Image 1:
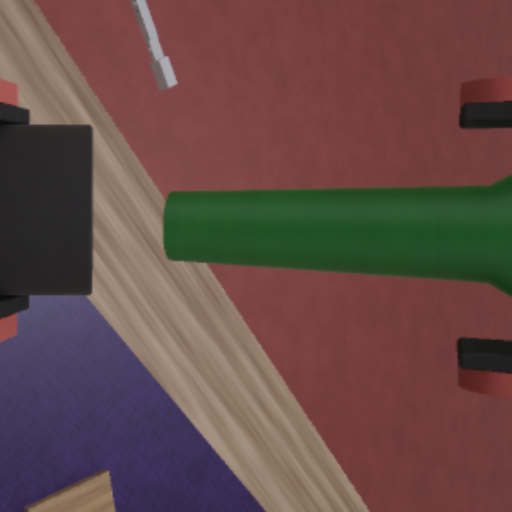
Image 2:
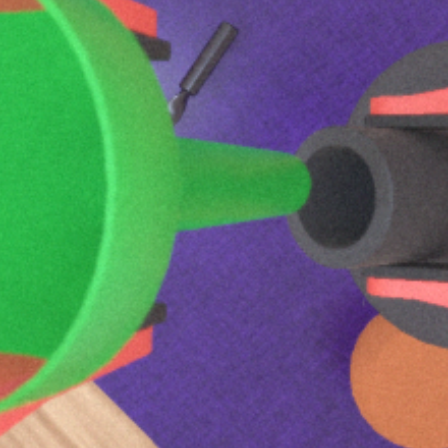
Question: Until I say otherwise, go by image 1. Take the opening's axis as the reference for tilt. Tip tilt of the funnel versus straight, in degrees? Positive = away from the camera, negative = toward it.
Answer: +20°
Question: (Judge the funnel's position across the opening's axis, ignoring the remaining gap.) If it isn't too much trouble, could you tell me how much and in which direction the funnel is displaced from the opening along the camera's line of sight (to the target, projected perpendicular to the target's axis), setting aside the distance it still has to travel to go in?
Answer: 1.5 mm away from the camera
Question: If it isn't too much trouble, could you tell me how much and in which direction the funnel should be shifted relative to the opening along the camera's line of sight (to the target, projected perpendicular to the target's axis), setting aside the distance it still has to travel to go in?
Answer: 1.5 mm toward the camera
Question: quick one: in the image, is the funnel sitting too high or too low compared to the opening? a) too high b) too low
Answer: b
